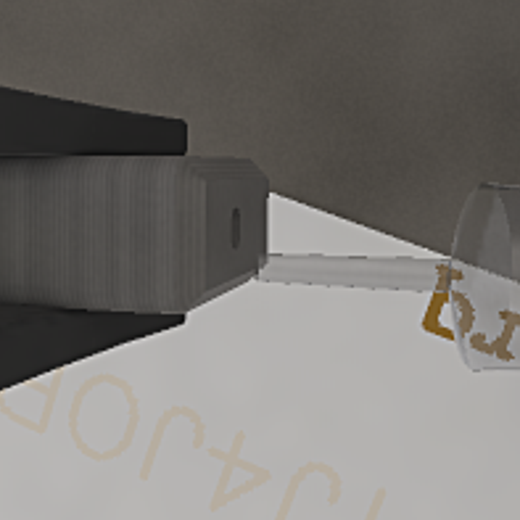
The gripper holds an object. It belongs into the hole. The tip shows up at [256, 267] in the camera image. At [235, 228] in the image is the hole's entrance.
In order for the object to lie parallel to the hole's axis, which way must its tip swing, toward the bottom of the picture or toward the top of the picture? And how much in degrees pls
down, 1 degree
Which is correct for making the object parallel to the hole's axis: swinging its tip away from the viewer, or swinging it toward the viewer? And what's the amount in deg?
away, 19 degrees
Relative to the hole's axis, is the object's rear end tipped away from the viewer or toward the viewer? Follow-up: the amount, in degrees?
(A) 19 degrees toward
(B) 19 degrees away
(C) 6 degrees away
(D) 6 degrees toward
B
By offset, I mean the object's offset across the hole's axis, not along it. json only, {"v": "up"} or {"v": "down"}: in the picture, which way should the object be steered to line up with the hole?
{"v": "up"}
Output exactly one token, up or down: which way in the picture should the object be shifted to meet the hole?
up
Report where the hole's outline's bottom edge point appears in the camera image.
[235, 250]
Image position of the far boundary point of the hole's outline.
[240, 229]
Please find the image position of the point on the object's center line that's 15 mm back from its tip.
[394, 273]
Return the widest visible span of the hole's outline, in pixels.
43 px
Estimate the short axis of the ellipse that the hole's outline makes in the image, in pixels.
10 px
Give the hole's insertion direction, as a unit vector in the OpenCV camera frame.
[-0.96, -0.01, 0.29]
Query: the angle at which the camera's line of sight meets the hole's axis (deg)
77 degrees
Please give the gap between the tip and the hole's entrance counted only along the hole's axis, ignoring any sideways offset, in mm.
2 mm
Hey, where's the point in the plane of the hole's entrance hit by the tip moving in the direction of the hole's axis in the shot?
[235, 266]
